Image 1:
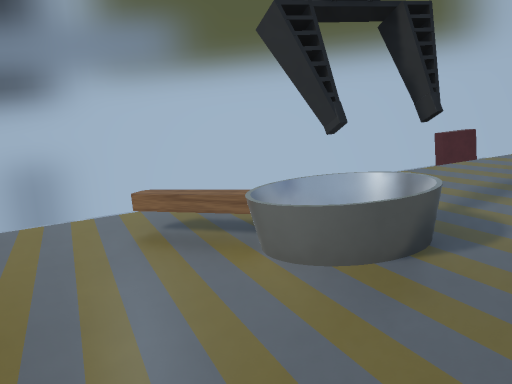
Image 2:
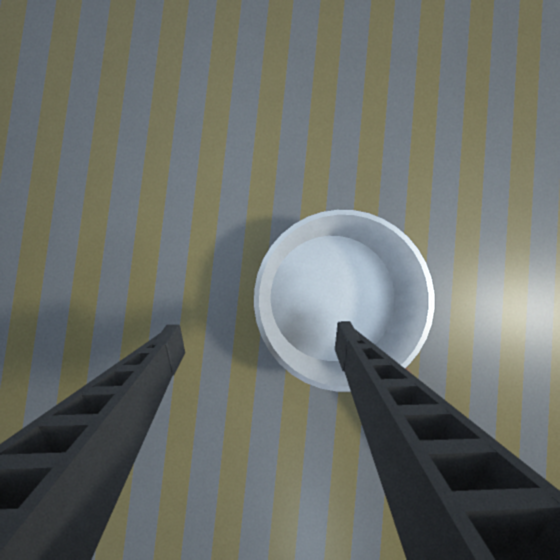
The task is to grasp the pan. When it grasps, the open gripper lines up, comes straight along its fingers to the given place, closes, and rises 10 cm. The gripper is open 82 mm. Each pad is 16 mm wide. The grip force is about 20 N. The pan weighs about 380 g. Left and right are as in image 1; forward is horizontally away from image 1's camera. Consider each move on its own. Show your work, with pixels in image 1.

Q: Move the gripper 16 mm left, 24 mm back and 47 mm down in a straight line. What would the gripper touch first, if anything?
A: Path of the gripper's tip: (387, 122) to (376, 193)
Height above the table: 74 mm to 27 mm
Nothing is in the way.
Answer: Nothing

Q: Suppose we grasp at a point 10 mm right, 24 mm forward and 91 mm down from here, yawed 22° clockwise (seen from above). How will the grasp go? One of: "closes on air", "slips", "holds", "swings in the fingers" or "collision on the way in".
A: Open fingertips: (348, 239) and (446, 227)
Their height above the table: -17 mm
Way in: a finger hits the table at (443, 203).
Answer: collision on the way in
